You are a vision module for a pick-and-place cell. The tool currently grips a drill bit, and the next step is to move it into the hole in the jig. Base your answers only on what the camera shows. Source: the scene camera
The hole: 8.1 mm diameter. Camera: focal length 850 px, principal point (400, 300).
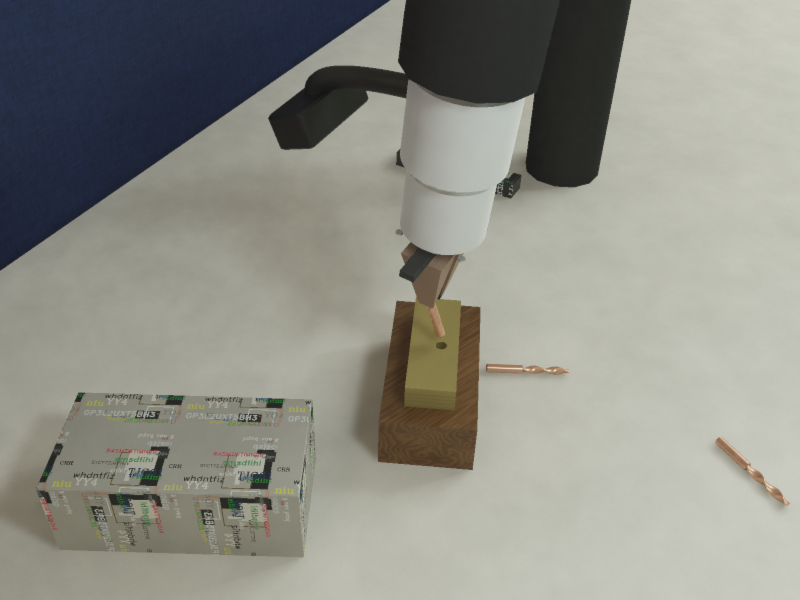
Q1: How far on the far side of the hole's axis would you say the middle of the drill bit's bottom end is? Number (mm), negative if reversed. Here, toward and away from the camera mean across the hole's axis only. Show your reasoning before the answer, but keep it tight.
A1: Bottom at (440, 335), hole at (441, 345)
Gap along the axis ≈ 8.3 mm
Pushed straight in, it lands at (440, 343)
Its miss has a component of 1.2 px further from the camera
Scale that way ≈ 0.93 px/mm
Offset = 1.2 / 0.93 = 1.3 mm
=> 1.3

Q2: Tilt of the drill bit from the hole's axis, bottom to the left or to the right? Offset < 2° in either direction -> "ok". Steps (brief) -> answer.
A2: Bottom at (440, 335)
20 mm back along its center line: (433, 312)
If it were straight, that would be at (442, 313)
The difference has a component of 9.2 px to the left
At about 1.43 px/mm, that's 9.2 / 1.43 = 6.4 mm
Its back end leans asin(6.4 / 20) = 19° that way, so its bottom points to the right
=> right

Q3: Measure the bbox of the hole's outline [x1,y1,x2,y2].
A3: [435, 341, 446, 349]

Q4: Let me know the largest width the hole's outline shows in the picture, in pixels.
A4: 11 px

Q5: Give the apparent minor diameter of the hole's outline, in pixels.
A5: 7 px

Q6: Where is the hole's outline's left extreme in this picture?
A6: (435, 344)

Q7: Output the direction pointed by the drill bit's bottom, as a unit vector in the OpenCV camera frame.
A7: [0.29, 0.83, 0.47]

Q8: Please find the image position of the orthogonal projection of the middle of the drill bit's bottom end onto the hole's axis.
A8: (441, 336)

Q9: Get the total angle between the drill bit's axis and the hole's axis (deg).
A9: 20°
